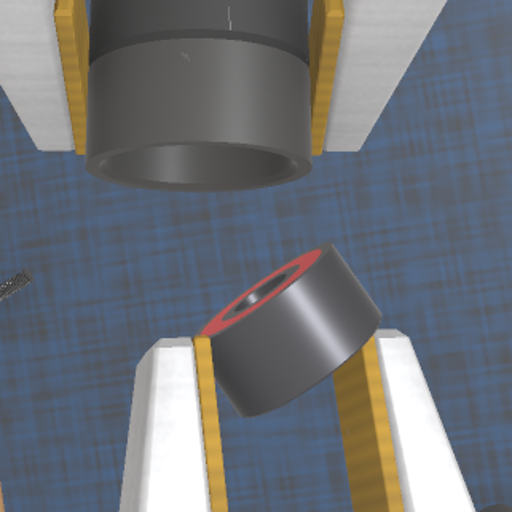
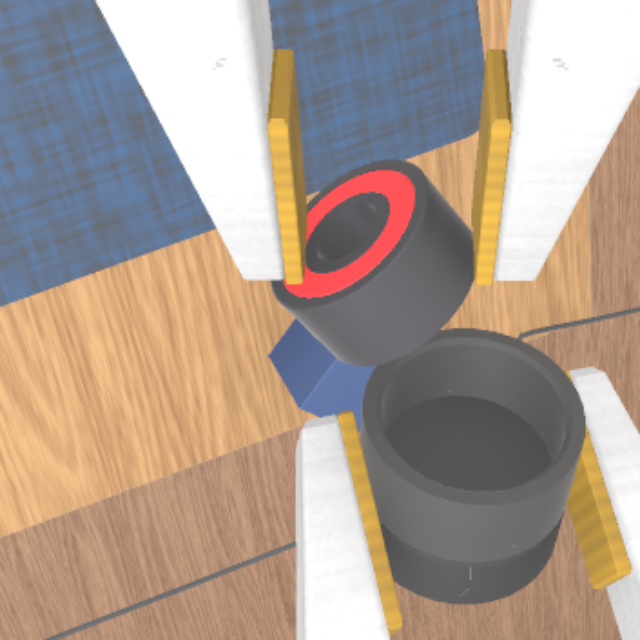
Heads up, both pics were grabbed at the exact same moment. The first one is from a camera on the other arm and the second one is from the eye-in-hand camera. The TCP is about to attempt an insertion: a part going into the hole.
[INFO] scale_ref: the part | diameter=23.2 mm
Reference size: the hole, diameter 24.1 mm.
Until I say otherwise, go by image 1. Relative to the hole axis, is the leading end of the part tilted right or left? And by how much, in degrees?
35° left
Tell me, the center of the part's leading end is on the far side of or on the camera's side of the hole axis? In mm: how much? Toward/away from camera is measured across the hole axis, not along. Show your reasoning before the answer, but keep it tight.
Image 1: leading end at x=260, y=292, hole at x=198, y=169
Image 2: leading end at x=399, y=289, hole at x=474, y=410
Let g be the gap along the axis, d the offset away from image 1's camera, and s the offset to the right in image 1
s ≈ 8.0 mm
In image 1 it looks 16.3 mm out along the axis: 0.98 g + 0.22 d - 0.01 s = 16.3
In image 2 it looks 13.1 mm out along the axis: 0.64 g + 0.67 d - 0.37 s = 13.1
Solving: g = 14.4 mm, d = 10.2 mm
Answer: 10.2 mm to the far side
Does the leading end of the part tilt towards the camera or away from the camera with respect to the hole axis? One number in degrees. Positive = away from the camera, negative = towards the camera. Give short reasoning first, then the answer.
If it were straight, the part would be seen about 84° from end-on
It's seen about 97° from end-on
Its tail end leans 97 - 84 = 13° away from the camera, so its leading end points towards the camera
Answer: -13
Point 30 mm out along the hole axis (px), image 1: x=197, y=414
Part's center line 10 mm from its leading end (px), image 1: x=304, y=354
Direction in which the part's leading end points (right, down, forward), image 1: [-0.57, -0.82, 0.05]
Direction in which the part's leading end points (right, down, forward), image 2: [0.56, 0.62, 0.55]
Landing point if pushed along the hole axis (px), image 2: x=392, y=366
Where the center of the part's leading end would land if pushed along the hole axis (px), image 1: x=259, y=185
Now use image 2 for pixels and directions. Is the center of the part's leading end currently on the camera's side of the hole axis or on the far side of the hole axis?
Far side
